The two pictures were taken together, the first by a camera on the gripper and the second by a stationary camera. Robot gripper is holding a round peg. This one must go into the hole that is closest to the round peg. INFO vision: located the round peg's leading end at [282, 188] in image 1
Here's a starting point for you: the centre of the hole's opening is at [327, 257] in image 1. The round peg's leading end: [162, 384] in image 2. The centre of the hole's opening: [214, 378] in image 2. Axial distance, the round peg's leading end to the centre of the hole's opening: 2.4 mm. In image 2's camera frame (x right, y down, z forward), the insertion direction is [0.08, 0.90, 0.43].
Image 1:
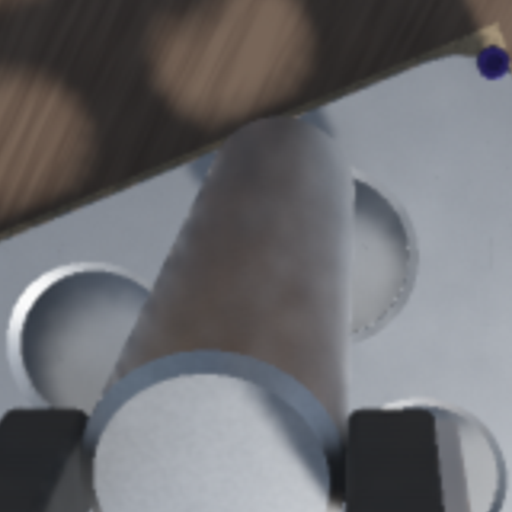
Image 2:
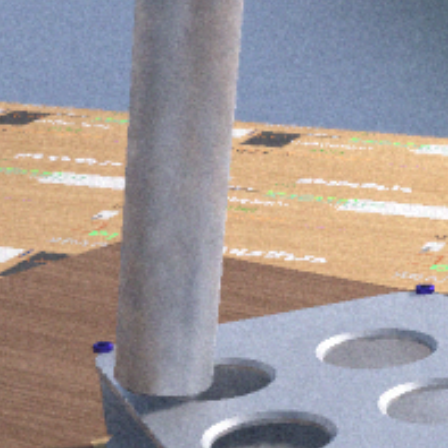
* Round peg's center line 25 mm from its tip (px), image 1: [274, 221]
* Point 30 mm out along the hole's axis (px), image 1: [322, 278]
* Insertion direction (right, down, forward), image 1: [0.00, -0.28, 0.96]
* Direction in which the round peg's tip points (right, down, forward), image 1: [0.00, -0.44, 0.90]
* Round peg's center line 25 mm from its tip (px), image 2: [168, 307]
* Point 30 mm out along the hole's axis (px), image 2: [204, 287]
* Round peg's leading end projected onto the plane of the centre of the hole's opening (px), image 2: [163, 391]
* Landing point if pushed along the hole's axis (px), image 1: [283, 187]
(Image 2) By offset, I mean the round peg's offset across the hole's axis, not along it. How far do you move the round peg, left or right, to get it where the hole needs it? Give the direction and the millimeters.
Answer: 16.1 mm right
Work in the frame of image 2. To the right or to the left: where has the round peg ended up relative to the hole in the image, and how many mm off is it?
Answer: To the left, 16.1 mm
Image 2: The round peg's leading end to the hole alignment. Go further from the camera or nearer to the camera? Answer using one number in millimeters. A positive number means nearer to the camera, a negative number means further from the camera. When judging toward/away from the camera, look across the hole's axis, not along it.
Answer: -7.1
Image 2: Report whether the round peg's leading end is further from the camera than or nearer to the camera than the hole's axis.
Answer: Nearer
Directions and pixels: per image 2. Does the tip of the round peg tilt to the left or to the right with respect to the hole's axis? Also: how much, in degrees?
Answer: 10° left
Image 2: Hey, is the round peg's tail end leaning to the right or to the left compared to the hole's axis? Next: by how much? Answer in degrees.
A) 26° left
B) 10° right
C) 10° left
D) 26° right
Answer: B
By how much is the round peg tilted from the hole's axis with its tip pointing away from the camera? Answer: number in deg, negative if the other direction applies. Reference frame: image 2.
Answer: 1
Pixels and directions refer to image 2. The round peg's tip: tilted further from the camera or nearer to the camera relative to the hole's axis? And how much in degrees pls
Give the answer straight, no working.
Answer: 1° further
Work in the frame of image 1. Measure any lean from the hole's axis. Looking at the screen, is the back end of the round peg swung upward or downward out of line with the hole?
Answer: downward
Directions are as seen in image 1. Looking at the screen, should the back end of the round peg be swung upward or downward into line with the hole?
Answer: upward
